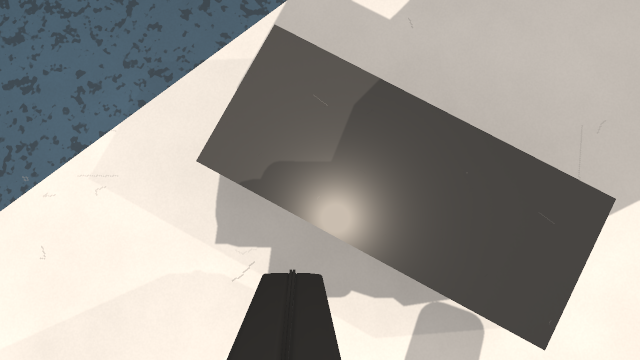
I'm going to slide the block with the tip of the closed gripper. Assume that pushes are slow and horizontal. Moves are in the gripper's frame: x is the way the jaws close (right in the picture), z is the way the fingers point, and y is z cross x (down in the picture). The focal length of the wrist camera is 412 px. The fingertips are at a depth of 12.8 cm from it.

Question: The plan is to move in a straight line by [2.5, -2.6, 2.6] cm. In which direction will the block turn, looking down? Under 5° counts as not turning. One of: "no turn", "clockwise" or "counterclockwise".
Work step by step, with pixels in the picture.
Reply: The push goes from [293, 287] to [372, 170].
In the picture, it goes mostly up.
The center of mass is at [396, 183].
The push's line passes left of the center of mass.
Pushing up, left of the center of mass, turns it clockwise.
Answer: clockwise
